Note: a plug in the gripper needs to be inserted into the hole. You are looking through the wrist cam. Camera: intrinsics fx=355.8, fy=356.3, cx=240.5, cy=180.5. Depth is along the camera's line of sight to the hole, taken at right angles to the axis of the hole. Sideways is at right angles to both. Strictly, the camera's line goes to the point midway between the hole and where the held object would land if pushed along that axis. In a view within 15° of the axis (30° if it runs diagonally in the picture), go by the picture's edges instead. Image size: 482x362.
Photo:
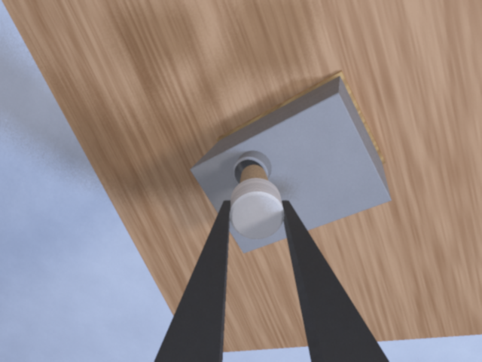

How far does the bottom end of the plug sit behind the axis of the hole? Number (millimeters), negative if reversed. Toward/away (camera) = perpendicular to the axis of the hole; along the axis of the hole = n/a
-2.3
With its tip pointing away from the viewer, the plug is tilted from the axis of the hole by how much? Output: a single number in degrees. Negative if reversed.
8
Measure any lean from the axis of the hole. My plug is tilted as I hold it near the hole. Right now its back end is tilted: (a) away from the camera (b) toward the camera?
b
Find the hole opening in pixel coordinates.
(249, 174)
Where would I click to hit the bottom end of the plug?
(253, 176)
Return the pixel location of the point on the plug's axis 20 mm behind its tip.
(255, 194)
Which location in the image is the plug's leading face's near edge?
(259, 166)
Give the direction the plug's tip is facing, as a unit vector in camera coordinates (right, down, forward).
[0.00, -0.40, 0.92]
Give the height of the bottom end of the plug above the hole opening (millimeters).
4.2 mm
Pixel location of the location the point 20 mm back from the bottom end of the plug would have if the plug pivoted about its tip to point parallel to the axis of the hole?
(243, 194)
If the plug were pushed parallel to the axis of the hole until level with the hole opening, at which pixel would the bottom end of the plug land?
(255, 173)
